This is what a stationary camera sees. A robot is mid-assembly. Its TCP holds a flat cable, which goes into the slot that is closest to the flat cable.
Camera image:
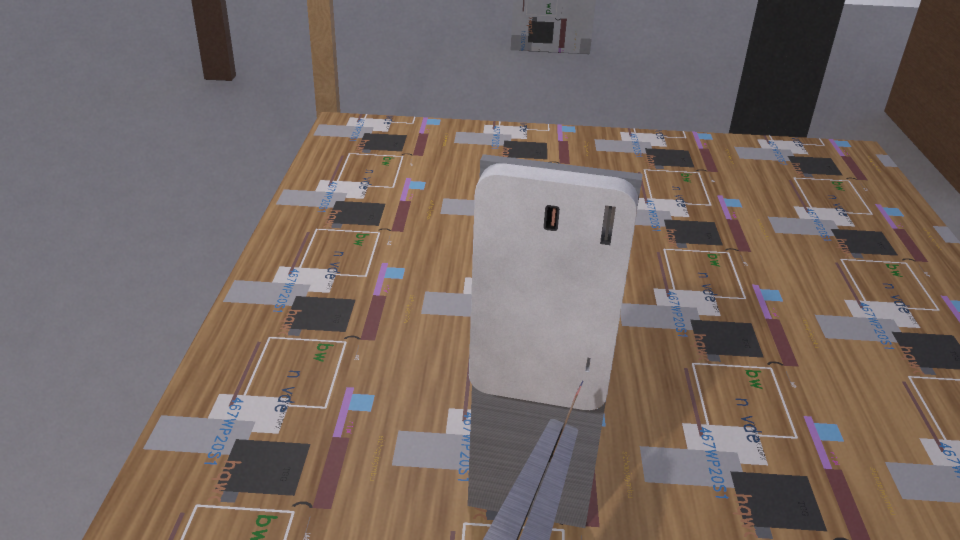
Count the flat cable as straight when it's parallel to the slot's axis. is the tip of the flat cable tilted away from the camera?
no
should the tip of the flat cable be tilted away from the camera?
yes
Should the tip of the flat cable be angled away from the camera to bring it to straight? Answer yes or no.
yes
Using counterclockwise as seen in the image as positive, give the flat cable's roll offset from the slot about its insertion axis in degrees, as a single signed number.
-14
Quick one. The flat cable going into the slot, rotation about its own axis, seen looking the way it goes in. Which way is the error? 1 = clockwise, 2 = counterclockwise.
1
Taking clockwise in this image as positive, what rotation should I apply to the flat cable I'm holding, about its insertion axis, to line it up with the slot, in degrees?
-14°
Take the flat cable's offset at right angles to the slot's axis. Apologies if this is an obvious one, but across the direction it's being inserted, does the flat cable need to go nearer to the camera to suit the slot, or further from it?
further
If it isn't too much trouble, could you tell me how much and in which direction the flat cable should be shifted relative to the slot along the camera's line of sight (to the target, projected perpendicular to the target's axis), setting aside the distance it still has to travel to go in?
2 mm away from the camera
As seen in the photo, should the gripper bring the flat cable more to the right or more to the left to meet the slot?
It should bring it more to the right.
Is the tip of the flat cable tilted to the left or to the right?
The tip is tilted to the right.
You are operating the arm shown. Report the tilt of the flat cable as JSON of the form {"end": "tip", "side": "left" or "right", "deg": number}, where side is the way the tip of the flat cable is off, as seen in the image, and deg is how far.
{"end": "tip", "side": "right", "deg": 10}
